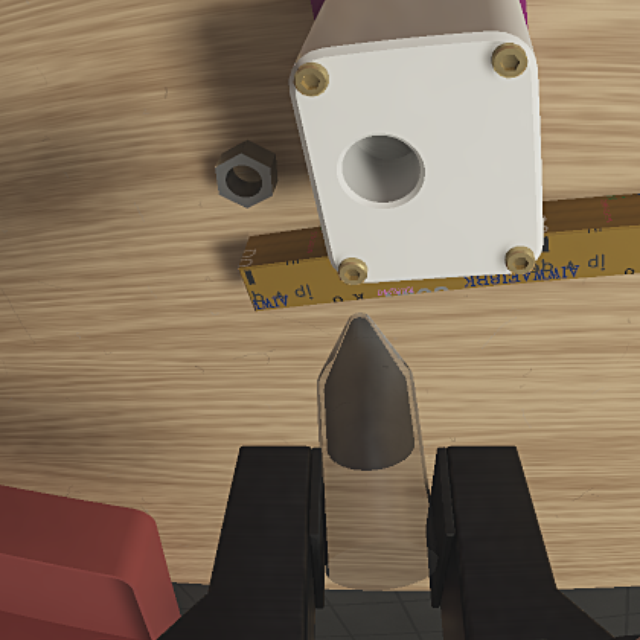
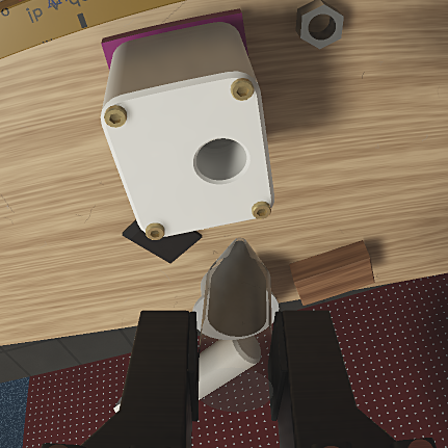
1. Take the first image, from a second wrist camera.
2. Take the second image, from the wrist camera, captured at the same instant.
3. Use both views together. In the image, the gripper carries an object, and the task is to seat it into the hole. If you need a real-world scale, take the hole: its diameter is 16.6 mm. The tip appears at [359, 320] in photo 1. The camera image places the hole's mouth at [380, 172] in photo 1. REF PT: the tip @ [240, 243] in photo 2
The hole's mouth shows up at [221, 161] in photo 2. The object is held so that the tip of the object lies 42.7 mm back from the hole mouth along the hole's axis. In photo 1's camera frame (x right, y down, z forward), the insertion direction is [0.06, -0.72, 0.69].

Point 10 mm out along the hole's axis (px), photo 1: [376, 197]
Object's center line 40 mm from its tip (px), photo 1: [379, 532]
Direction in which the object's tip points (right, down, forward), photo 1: [-0.10, -0.77, 0.63]
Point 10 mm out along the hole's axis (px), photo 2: [225, 179]
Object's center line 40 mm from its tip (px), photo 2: [234, 369]
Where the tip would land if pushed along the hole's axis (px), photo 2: [222, 151]
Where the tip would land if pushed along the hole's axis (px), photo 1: [378, 188]
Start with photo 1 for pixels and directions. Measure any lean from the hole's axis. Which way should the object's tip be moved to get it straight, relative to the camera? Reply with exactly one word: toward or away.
away
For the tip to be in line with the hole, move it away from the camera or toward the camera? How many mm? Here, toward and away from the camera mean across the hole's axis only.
Toward, 4.0 mm
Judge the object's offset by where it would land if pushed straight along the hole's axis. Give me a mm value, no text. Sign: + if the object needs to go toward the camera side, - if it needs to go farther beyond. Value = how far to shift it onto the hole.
4.0
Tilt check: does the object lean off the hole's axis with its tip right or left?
Left
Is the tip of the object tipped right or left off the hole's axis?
Left
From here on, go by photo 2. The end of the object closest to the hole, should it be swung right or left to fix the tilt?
It should be swung left.
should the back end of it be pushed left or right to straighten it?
right
